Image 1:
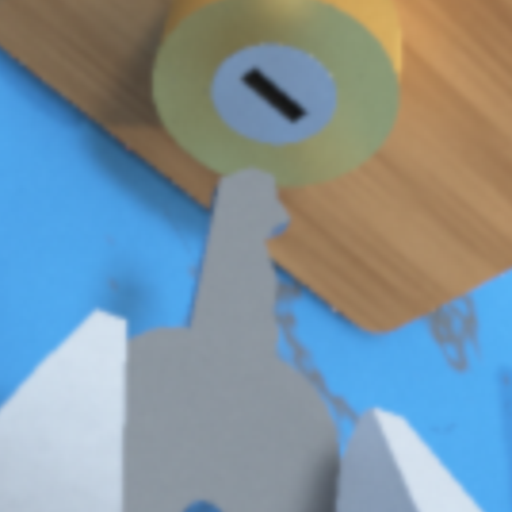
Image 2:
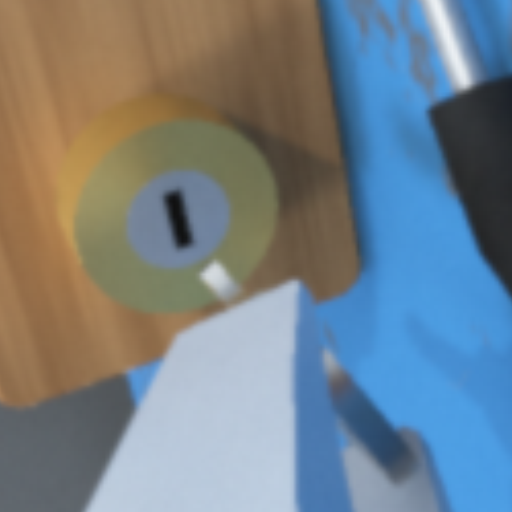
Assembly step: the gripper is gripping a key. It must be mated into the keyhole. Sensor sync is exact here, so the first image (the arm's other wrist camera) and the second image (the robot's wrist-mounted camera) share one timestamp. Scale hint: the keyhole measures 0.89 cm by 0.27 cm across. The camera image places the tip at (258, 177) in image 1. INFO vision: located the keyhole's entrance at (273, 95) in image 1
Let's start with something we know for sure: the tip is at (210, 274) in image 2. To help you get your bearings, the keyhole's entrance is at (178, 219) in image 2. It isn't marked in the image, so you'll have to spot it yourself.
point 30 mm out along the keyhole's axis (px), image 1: (245, 288)
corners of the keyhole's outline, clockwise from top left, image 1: (238, 78), (254, 66), (308, 112), (292, 124)
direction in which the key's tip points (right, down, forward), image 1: [0.18, -0.70, 0.69]
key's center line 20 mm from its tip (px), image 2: (276, 337)
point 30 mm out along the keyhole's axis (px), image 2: (252, 319)
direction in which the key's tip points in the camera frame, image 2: [-0.42, -0.35, 0.84]
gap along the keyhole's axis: 15 mm
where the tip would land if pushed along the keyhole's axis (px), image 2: (175, 226)
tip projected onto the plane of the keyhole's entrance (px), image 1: (272, 88)
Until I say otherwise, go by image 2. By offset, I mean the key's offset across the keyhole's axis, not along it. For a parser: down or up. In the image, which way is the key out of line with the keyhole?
down
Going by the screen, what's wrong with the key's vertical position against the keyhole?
It's low
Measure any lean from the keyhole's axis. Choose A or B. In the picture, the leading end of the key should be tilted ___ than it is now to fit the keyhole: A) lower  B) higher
B
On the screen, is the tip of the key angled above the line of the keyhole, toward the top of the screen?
No
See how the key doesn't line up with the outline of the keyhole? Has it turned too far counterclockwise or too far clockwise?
counterclockwise
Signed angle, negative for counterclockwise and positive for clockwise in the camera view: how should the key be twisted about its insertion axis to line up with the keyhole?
23°
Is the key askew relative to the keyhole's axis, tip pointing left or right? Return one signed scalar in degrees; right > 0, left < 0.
-4
